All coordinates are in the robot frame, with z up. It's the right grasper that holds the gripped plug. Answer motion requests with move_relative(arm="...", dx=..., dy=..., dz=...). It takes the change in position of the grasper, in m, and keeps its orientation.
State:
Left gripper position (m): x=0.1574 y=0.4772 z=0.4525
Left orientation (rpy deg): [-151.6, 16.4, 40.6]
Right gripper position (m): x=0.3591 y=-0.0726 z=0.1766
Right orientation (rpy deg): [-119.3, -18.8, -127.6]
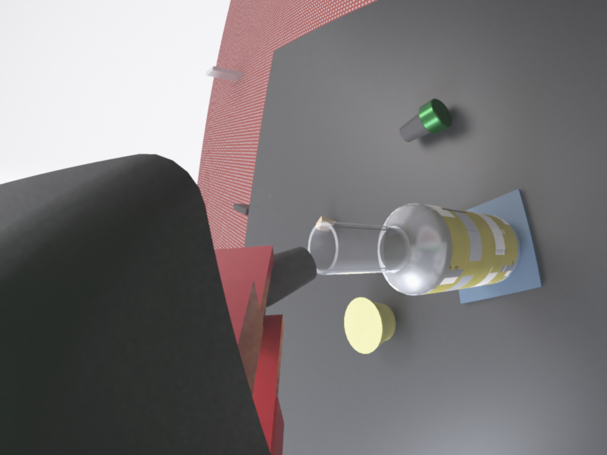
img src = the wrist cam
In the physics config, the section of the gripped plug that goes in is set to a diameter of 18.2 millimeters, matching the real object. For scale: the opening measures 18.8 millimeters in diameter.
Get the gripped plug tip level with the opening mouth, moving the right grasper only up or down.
move_relative(arm="right", dx=0.0000, dy=0.0000, dz=-0.0067)

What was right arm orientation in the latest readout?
[-119.3, -18.8, -127.6]

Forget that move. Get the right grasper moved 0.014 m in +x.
move_relative(arm="right", dx=0.0140, dy=0.0000, dz=0.0000)
